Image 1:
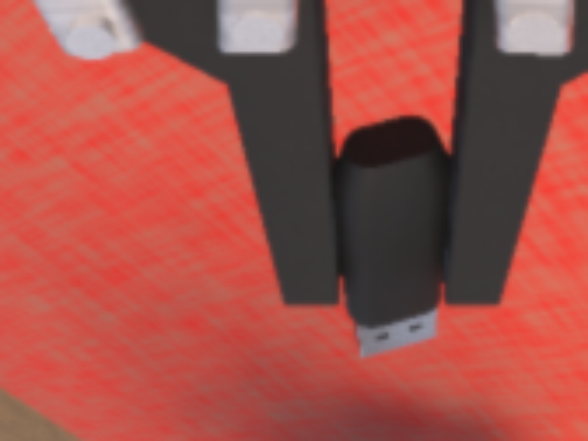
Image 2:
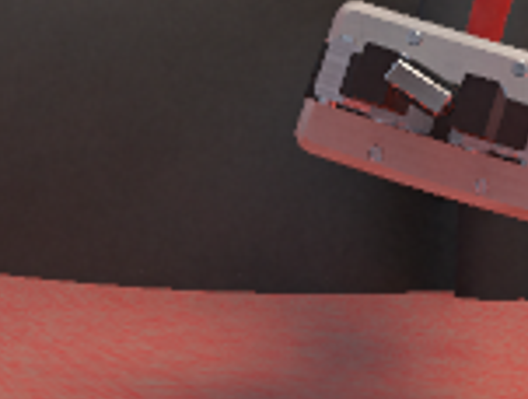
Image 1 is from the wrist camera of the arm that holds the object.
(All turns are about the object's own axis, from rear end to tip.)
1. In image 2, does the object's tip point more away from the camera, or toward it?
toward
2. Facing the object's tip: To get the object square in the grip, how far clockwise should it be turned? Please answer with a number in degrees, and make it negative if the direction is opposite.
-17
